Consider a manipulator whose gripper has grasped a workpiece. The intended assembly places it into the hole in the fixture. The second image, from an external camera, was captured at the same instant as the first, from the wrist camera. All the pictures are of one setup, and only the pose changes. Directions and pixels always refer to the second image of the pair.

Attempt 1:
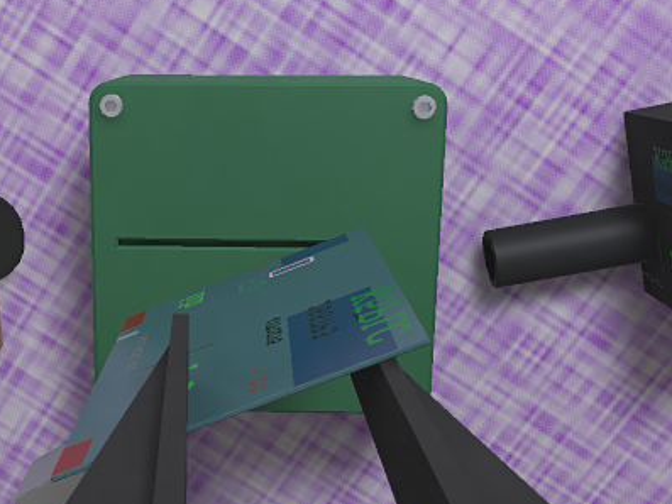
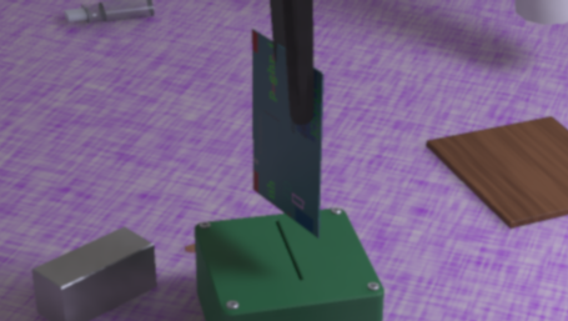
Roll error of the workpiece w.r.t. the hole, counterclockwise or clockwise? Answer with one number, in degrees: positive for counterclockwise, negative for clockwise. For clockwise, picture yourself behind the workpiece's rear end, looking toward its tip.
22
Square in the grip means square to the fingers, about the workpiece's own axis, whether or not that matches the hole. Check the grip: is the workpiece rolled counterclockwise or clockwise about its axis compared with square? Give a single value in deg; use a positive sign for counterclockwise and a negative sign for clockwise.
22
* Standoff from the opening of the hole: 22 mm

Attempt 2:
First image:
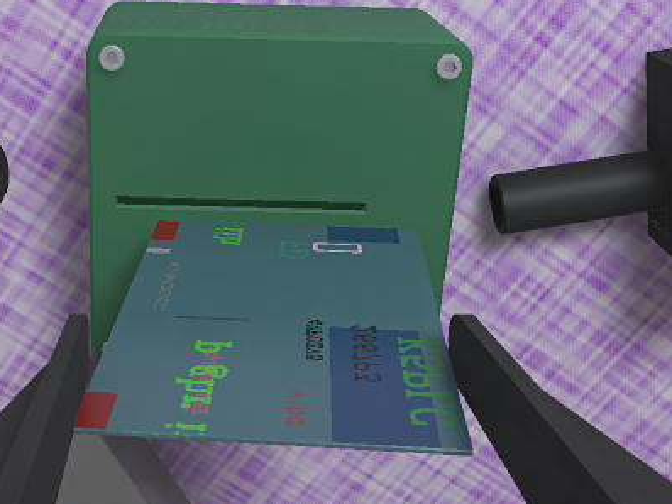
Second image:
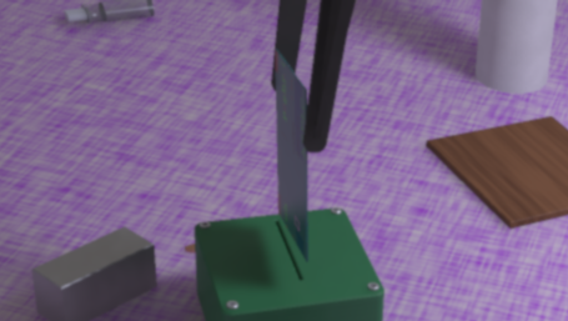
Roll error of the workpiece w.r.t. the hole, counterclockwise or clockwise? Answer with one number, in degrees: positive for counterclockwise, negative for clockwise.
1
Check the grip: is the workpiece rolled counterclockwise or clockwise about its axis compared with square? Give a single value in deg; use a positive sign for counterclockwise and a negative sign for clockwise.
0
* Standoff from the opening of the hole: 13 mm

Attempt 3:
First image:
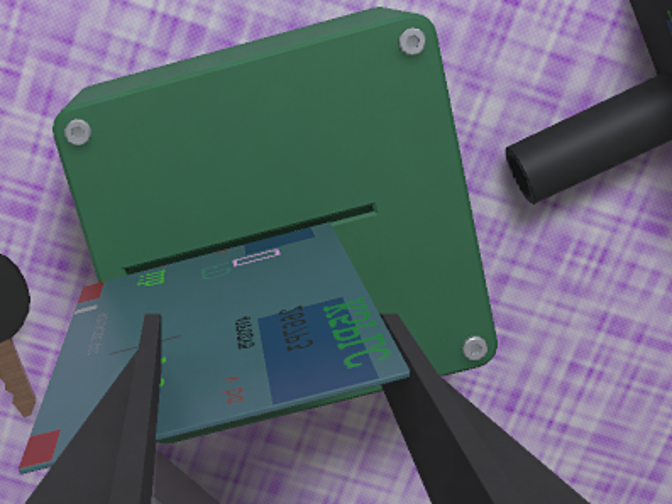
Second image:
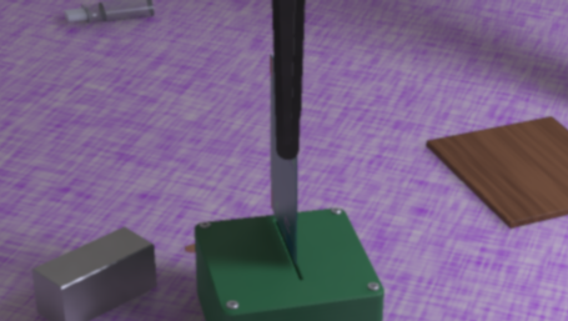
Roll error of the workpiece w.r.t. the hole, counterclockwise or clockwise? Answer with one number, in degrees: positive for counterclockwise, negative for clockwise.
0
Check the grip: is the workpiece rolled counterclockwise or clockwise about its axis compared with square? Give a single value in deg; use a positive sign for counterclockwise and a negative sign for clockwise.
15
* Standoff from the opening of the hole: 2 mm

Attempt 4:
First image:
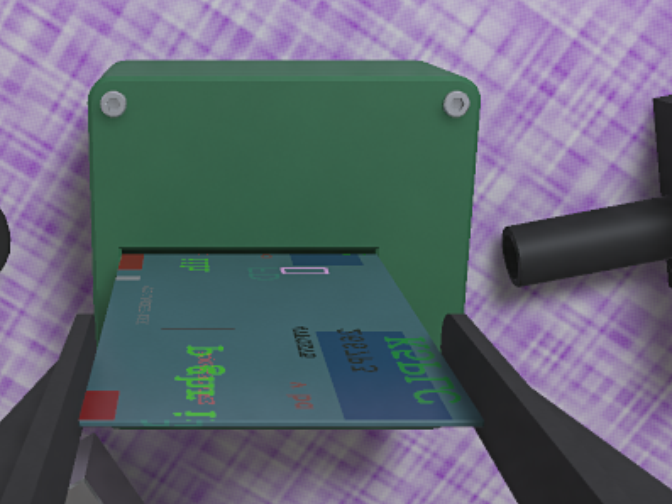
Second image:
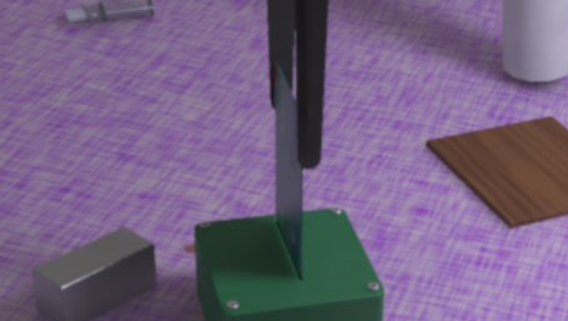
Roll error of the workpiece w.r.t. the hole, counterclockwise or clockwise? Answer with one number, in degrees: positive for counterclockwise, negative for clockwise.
0
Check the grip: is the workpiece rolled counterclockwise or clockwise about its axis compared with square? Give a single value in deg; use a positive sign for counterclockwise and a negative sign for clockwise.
0
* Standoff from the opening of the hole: 3 mm
